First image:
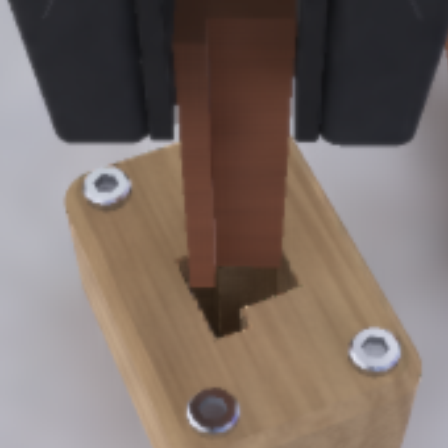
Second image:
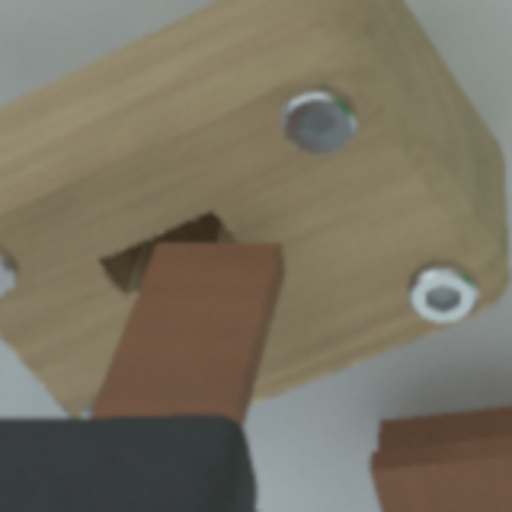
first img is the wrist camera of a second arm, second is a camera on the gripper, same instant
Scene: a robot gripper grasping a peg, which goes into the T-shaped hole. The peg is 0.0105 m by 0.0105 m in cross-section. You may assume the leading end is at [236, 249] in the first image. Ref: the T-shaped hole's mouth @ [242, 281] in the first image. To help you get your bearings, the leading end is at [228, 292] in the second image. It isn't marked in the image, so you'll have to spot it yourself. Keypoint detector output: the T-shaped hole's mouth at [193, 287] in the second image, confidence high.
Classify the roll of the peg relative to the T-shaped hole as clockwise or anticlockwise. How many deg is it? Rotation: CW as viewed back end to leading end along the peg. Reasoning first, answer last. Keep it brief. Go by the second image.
Across its leading end, its midline runs from [168, 290] to [289, 292]
Matched to the T-shaped hole, that would run from [178, 310] to [280, 272]
So it's rolled about 24° clockwise
Final answer: 24° clockwise
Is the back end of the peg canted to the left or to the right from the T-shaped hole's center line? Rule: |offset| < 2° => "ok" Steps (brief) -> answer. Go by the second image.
Leading end at [228, 292]
10 mm back along its center line: [204, 370]
If it were straight, that would be at [212, 369]
The difference has a component of 8.4 px to the left
At about 12.77 px/mm, that's 8.4 / 12.77 = 0.7 mm
Its back end leans asin(0.7 / 10) = 4° that way, so its leading end points to the right
Final answer: left
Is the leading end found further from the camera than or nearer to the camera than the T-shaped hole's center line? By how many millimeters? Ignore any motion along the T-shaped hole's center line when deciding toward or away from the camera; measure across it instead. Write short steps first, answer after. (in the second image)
The second image: leading end at [228, 292], T-shaped hole at [193, 287]
The first image: leading end at [236, 249], T-shaped hole at [242, 281]
Let g be the gap along the axis, d the offset away from the second image's camera, and s the offset to the right in the second image
s ≈ 3.0 mm
In the second image it looks -0.4 mm out along the axis: 0.64 g + 0.77 d - 0.01 s = -0.4
In the first image it looks 3.9 mm out along the axis: 0.57 g - 0.28 d + 0.77 s = 3.9
Solving: g = 1.8 mm, d = -2.0 mm
Final answer: 2.0 mm nearer
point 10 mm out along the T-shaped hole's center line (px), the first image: [242, 229]
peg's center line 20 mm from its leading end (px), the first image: [236, 143]
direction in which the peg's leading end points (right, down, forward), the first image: [0.01, 0.40, 0.92]
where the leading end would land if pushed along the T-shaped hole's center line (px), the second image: [231, 279]
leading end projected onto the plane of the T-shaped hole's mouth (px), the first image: [236, 257]
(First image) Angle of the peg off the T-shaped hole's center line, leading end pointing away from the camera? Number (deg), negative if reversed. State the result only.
4
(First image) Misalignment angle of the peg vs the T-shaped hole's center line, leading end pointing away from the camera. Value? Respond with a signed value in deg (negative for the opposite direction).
4
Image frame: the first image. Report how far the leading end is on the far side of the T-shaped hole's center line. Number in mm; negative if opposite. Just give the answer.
3.5
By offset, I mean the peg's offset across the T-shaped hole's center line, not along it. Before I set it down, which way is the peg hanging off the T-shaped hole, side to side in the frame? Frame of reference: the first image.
Left
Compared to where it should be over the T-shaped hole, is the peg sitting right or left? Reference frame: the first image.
left
